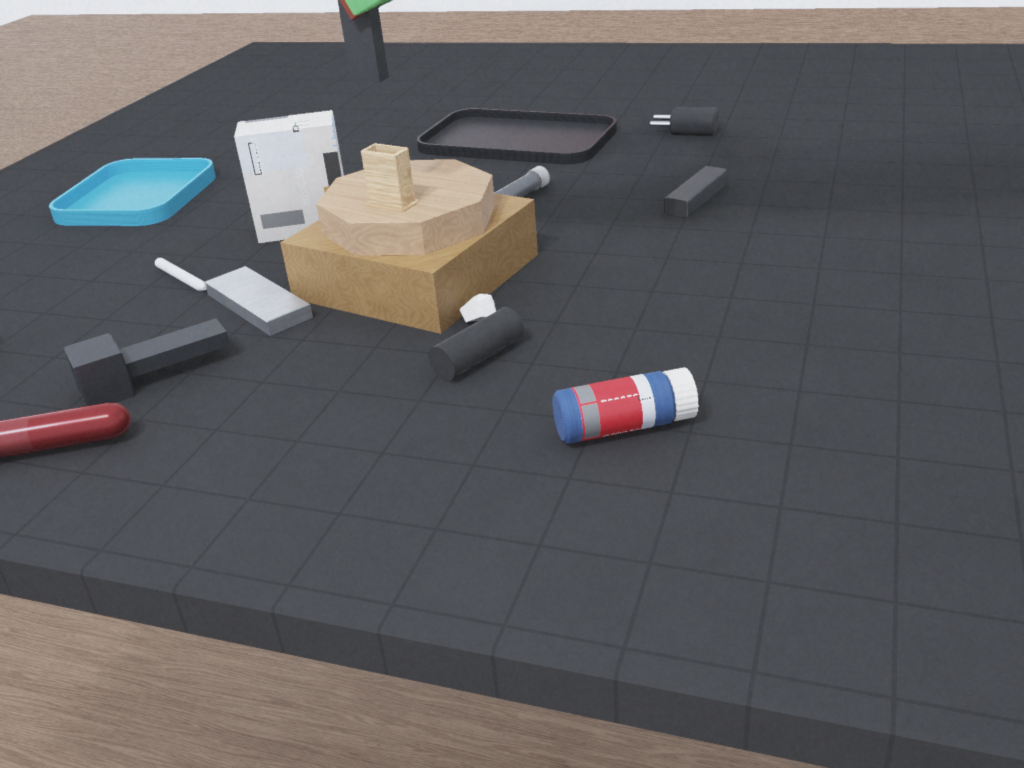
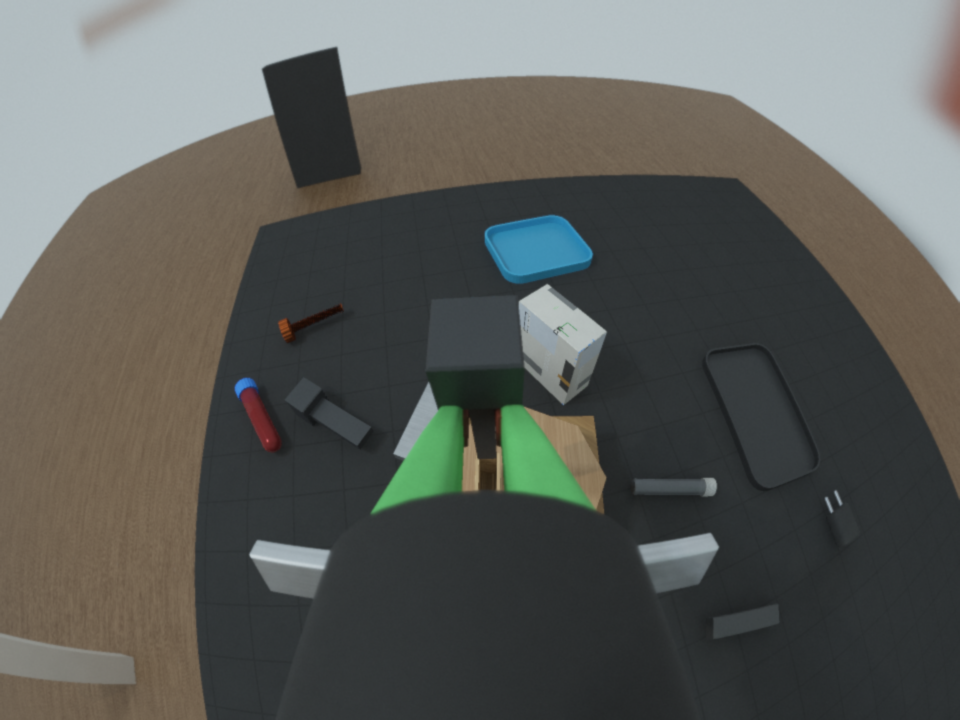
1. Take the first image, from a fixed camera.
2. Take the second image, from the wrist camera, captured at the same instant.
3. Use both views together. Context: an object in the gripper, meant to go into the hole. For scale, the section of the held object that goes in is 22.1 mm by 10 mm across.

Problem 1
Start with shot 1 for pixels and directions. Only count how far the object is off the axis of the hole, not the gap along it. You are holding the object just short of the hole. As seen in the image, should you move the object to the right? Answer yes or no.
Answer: Yes

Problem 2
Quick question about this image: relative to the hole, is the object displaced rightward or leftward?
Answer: It's displaced leftward.

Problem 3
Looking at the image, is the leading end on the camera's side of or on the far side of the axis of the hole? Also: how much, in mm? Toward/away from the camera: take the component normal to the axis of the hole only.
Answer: 1.8 mm to the far side

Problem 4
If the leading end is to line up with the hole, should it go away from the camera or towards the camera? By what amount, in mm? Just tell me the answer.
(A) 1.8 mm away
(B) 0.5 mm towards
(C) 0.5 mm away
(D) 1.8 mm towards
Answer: D

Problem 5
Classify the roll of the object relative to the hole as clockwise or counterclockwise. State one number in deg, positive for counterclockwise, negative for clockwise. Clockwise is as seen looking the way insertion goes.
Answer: 2
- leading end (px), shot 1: [369, 78]
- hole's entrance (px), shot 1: [384, 149]
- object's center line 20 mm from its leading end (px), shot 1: [364, 46]
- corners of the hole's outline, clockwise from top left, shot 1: [364, 150], [375, 144], [404, 148], [393, 154]
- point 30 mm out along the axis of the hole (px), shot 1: [377, 103]
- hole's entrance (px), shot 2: [487, 473]
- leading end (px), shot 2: [486, 439]
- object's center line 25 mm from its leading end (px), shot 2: [484, 418]
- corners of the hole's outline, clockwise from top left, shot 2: [479, 455], [497, 455], [496, 491], [478, 490]
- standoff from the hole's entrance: 45.3 mm
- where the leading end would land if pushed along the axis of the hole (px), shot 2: [487, 468]
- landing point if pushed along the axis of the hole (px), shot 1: [380, 148]
